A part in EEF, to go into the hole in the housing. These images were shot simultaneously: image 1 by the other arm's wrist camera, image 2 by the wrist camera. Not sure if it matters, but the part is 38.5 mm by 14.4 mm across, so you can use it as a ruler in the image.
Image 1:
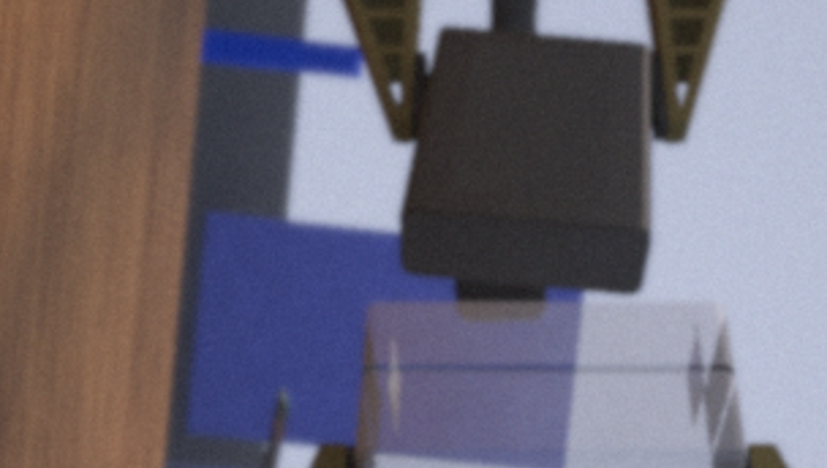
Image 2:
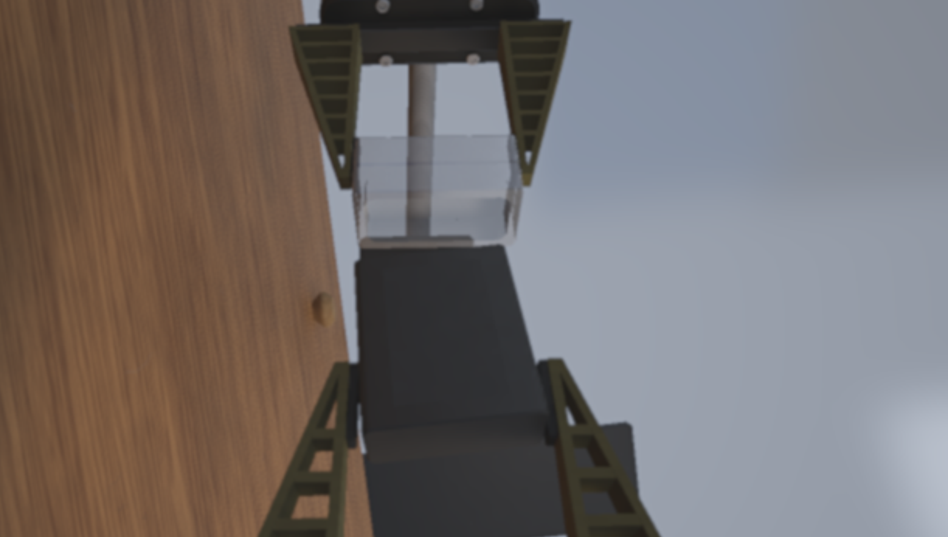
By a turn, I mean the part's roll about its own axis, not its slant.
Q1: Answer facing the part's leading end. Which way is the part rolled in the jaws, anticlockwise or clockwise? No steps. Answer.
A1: Clockwise
